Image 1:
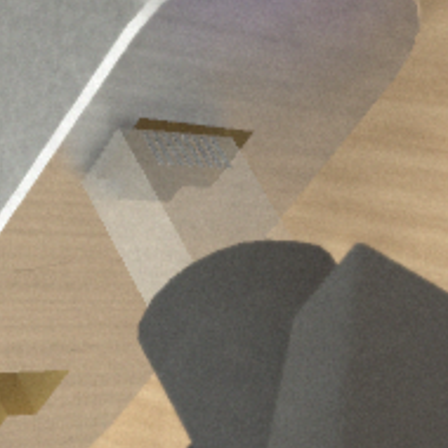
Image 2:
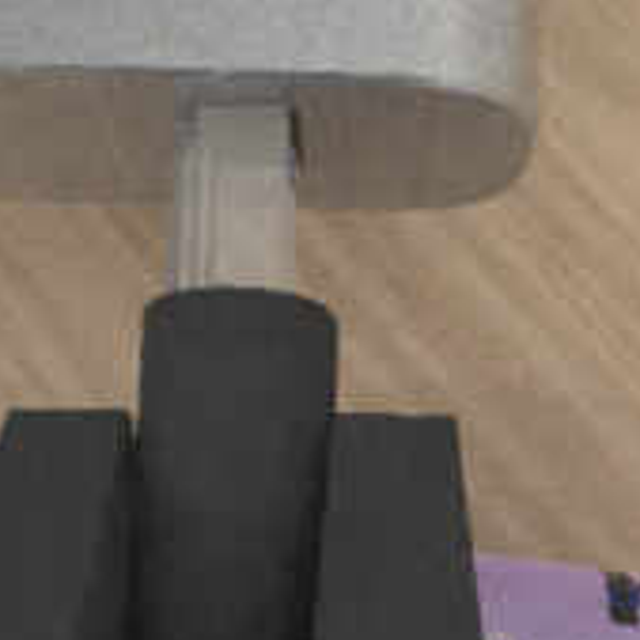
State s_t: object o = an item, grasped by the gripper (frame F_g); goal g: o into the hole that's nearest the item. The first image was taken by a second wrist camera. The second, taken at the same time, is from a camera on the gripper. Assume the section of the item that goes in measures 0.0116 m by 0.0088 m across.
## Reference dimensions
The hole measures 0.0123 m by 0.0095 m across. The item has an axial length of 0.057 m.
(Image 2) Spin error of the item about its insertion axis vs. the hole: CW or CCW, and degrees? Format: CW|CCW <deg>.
CCW 2

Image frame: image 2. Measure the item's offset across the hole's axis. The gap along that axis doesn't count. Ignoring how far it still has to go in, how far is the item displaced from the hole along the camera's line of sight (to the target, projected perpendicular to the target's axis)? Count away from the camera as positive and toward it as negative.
-1.9 mm

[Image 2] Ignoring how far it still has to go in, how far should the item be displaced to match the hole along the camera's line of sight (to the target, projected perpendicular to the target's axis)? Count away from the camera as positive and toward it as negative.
+1.9 mm

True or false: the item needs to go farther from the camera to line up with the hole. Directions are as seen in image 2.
True
